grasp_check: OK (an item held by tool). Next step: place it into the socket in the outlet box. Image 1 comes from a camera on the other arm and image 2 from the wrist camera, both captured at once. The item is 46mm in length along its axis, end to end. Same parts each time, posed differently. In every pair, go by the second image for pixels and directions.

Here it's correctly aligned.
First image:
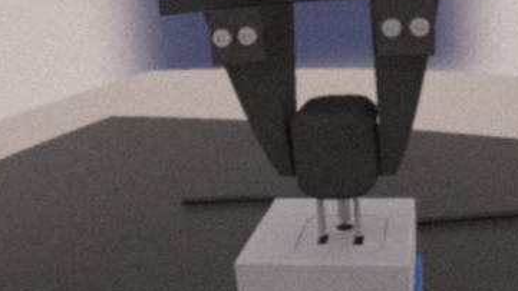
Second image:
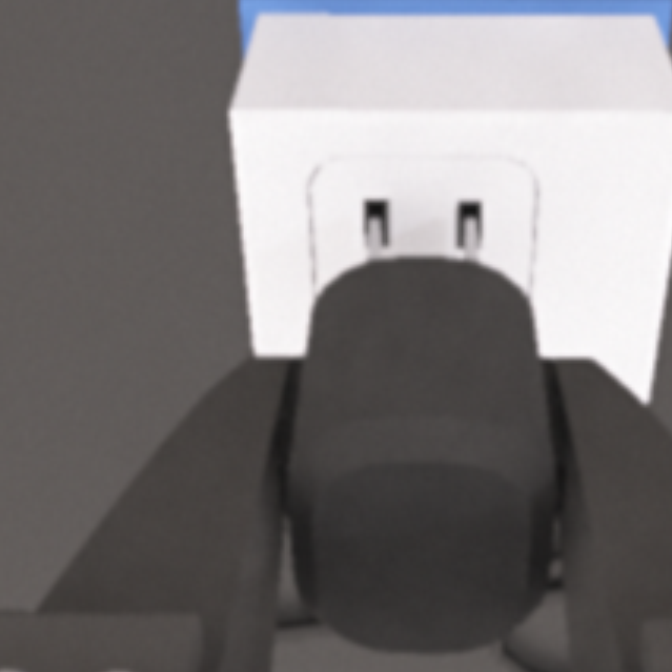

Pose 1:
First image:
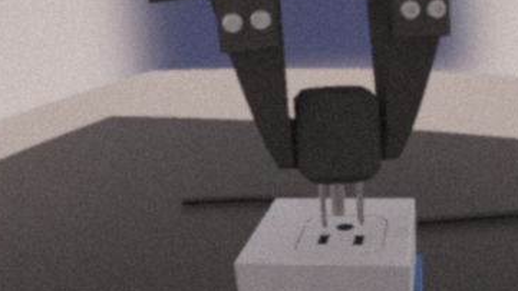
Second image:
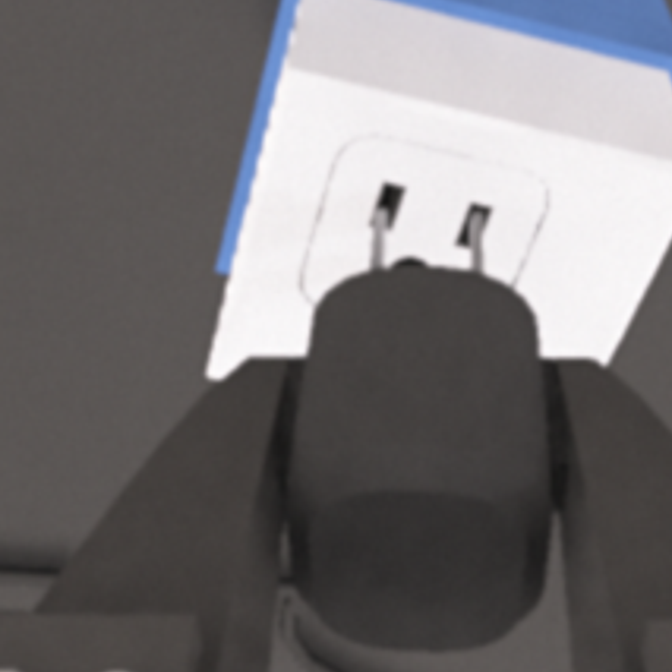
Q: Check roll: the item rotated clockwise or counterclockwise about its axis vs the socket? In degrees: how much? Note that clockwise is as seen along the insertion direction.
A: 16° counterclockwise

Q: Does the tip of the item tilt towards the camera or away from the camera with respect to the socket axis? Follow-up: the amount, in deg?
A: 6° towards

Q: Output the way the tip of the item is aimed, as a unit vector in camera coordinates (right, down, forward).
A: [0.04, -0.59, 0.81]

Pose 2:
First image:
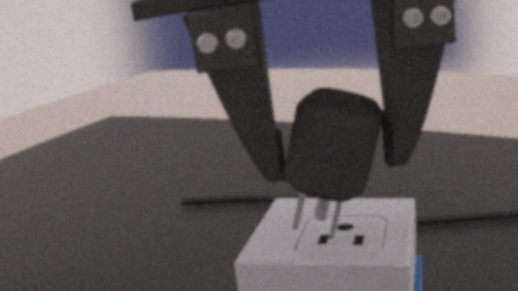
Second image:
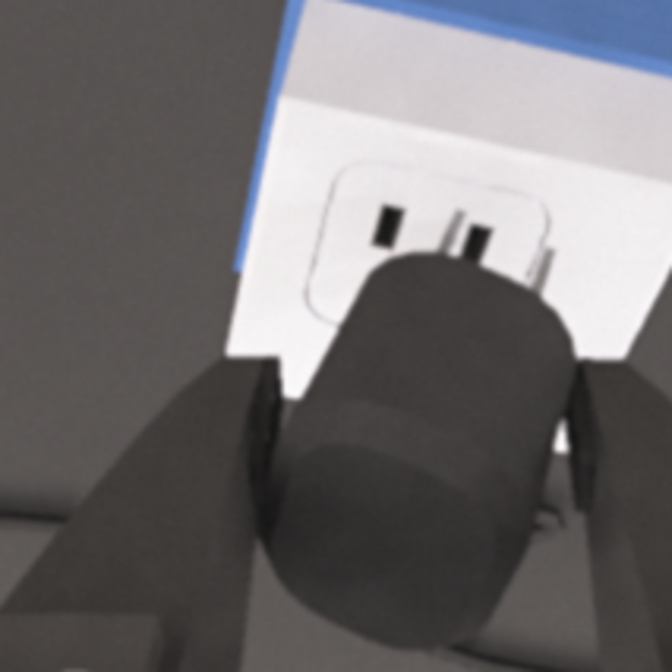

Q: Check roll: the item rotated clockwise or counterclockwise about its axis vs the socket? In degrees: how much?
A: 0°

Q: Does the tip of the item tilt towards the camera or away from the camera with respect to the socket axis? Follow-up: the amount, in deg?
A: 4° away

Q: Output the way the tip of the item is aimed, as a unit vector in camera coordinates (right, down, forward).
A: [0.31, -0.48, 0.82]
